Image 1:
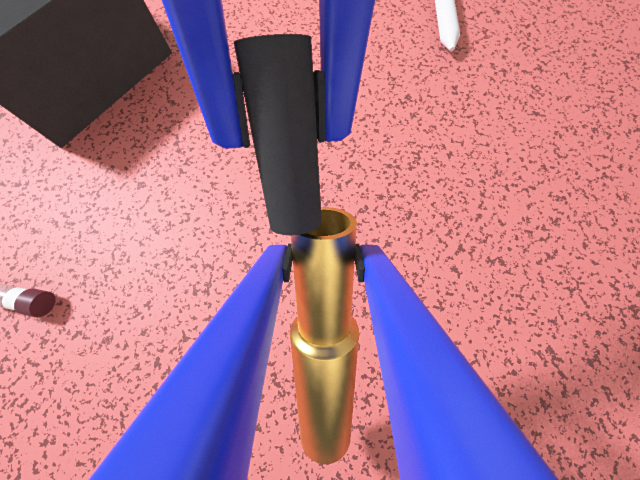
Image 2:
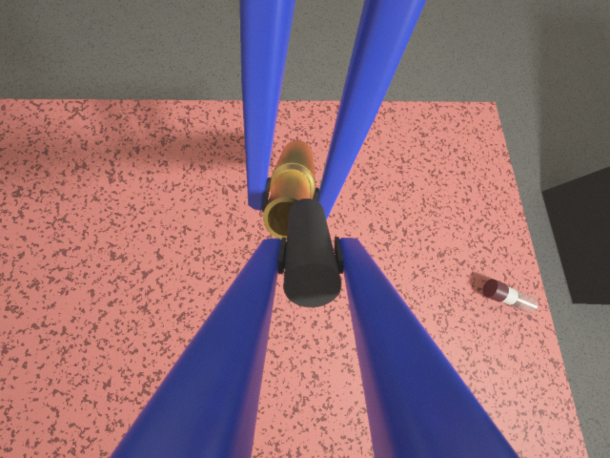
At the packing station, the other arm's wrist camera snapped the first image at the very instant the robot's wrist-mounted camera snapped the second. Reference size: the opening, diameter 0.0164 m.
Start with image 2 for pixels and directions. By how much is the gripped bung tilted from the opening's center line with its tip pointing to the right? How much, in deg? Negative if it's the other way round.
-3
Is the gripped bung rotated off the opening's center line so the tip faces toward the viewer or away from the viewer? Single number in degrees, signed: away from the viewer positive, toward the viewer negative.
-5
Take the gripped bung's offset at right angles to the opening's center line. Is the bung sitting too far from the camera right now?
No
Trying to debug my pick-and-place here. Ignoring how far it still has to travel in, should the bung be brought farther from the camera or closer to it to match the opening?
Farther
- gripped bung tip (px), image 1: (296, 223)
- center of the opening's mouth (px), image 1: (323, 221)
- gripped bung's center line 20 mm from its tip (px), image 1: (287, 152)
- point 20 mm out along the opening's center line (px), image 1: (322, 156)
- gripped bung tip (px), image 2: (306, 214)
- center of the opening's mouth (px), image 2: (286, 219)
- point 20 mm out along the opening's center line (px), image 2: (282, 241)
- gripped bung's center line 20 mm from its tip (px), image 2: (308, 240)
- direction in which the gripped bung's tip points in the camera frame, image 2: [-0.04, -0.51, 0.86]
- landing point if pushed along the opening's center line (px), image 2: (306, 212)
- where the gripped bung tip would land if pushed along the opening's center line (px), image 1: (296, 230)
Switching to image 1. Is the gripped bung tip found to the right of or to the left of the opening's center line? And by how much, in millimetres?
8.0 mm left
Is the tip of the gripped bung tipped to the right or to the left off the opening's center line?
right
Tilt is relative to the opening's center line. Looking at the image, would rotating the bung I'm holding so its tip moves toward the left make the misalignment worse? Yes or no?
No
